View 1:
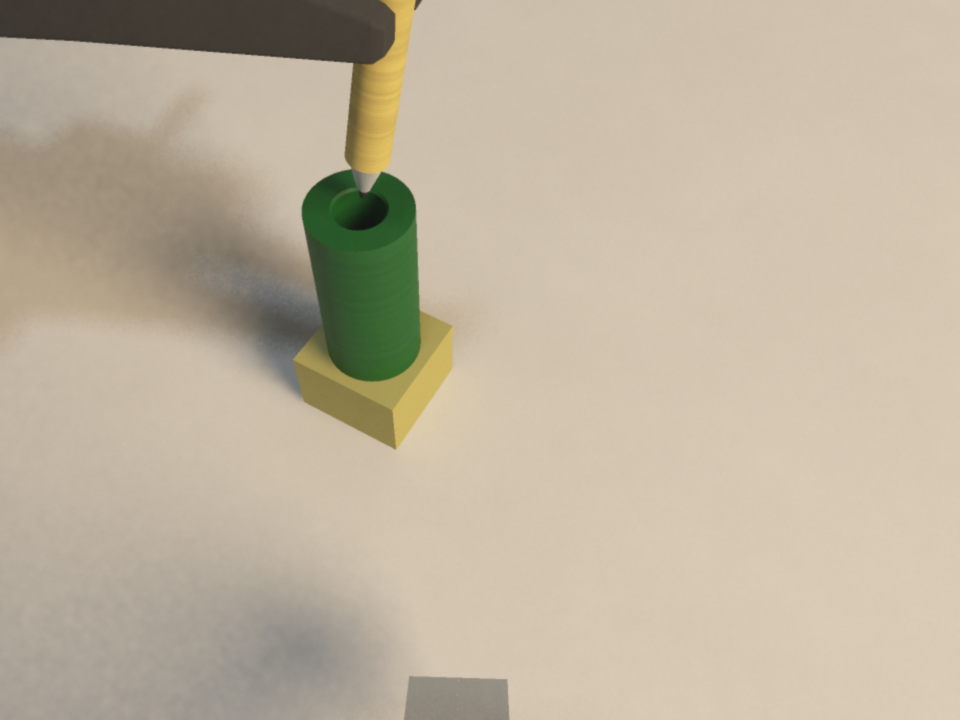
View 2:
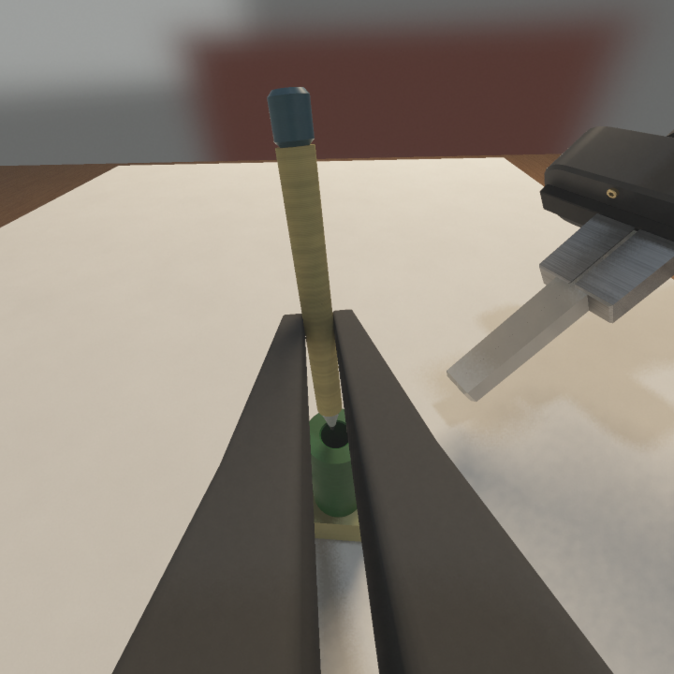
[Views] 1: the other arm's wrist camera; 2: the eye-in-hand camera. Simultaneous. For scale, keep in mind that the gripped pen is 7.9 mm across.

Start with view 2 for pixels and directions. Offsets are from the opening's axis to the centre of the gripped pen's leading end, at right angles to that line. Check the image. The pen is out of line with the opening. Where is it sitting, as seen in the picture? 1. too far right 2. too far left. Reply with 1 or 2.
2
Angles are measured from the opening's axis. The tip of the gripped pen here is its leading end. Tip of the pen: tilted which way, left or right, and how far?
3° to the right
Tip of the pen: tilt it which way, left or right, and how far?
3° to the left
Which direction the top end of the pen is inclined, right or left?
It is inclined to the left.
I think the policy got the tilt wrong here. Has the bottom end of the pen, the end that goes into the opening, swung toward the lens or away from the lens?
toward
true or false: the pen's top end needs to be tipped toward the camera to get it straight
true
